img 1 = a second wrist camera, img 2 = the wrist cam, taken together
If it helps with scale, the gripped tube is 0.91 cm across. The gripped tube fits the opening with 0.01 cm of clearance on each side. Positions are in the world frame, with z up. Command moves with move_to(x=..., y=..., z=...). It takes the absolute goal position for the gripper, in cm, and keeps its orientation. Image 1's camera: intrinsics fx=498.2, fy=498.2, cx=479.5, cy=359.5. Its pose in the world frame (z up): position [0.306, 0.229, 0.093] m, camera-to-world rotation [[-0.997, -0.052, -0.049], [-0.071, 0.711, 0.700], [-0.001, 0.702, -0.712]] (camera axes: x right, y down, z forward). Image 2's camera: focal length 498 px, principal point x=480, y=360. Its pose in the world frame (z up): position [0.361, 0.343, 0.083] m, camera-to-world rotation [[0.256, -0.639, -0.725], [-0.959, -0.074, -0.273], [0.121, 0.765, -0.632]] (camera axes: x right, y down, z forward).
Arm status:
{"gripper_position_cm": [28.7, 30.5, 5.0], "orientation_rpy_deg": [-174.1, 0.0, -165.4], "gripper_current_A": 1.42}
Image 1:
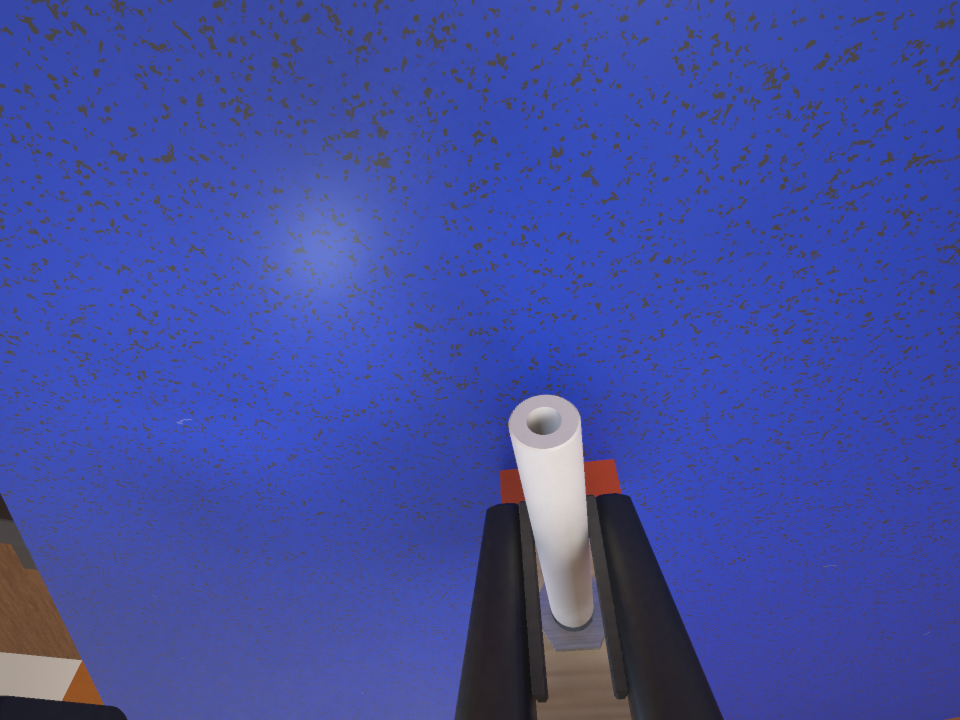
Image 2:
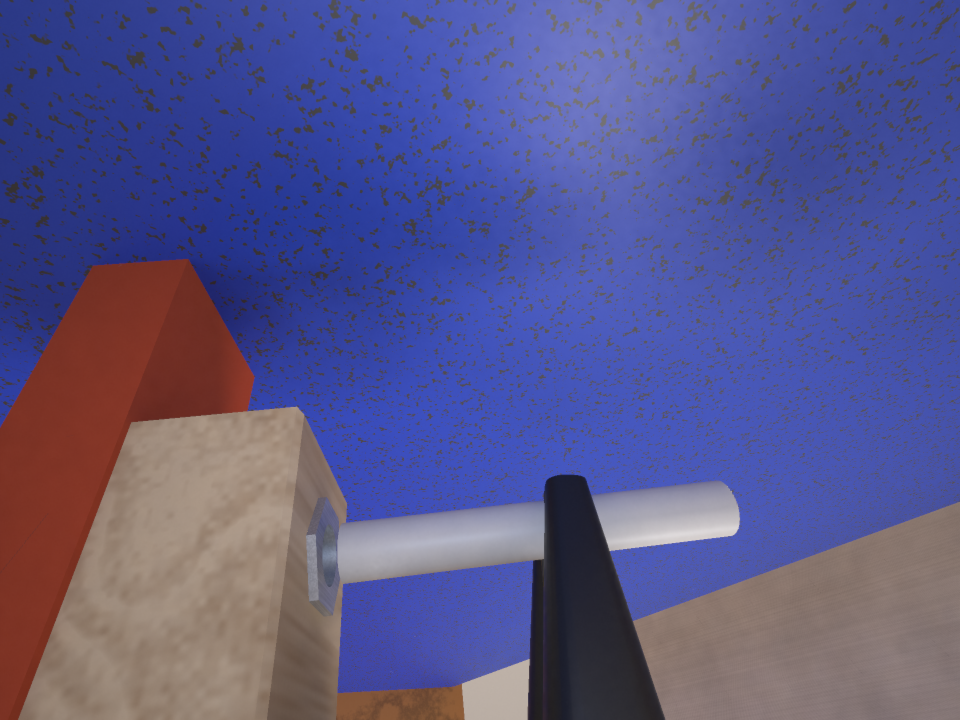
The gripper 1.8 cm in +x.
move_to(x=30.5, y=30.5, z=5.0)
